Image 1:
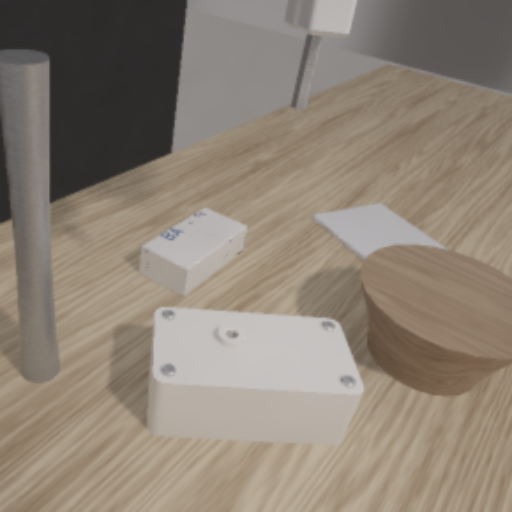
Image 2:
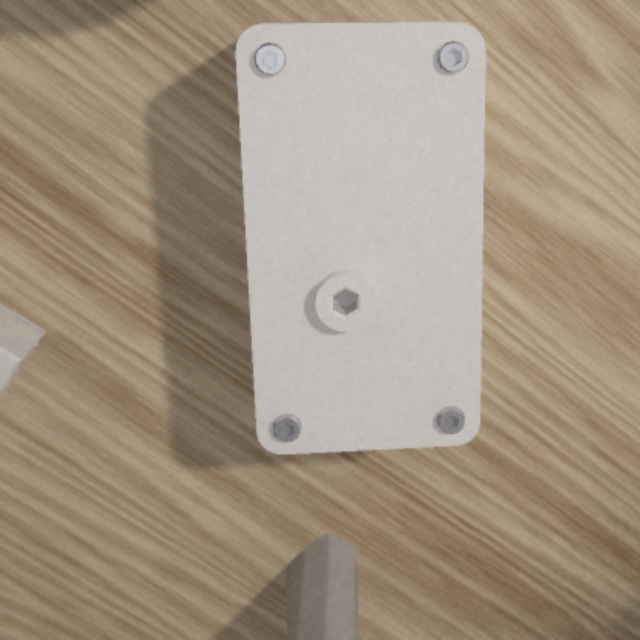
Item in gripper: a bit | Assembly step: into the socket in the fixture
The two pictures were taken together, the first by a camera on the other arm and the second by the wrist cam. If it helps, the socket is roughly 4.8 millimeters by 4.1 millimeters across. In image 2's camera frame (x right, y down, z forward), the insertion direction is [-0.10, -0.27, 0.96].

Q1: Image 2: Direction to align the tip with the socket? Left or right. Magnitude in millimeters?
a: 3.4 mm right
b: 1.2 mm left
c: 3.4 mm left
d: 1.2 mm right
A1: a
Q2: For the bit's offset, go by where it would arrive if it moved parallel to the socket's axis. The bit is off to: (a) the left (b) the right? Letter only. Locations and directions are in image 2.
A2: a
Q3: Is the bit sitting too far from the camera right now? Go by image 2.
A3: No
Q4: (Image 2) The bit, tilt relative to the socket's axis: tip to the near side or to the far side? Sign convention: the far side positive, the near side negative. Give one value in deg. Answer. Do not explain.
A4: 0.5
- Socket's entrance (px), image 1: (231, 333)
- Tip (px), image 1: (297, 108)
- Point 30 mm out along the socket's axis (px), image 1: (245, 269)
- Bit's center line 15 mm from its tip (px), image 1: (310, 54)
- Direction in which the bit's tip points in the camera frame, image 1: [-0.11, 0.83, 0.55]
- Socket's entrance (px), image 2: (345, 303)
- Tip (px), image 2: (330, 555)
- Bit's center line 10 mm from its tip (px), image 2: (327, 634)
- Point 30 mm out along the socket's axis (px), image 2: (351, 367)
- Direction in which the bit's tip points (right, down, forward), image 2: [-0.06, -0.26, 0.96]
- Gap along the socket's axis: 86.3 mm
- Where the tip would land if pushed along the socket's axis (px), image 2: (322, 270)
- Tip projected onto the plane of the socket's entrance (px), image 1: (246, 328)
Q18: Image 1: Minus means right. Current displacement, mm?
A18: -5.0 mm
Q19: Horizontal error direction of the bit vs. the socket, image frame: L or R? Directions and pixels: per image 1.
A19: R
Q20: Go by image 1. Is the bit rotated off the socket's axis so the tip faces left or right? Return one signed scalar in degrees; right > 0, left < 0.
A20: 0.0
